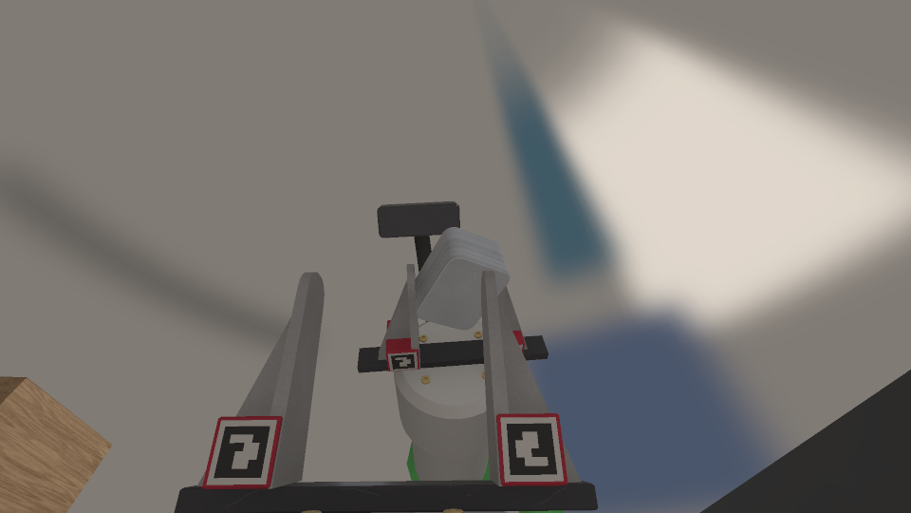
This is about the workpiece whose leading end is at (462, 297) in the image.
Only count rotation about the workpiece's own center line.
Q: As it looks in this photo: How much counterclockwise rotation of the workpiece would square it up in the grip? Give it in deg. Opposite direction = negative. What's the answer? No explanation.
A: +27
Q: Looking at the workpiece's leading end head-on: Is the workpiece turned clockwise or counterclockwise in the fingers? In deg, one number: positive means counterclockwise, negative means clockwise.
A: -27
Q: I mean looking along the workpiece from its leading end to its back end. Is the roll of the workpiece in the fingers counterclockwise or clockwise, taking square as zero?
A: Clockwise
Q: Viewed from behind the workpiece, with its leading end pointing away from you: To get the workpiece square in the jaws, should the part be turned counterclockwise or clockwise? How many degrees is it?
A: Clockwise, 27°
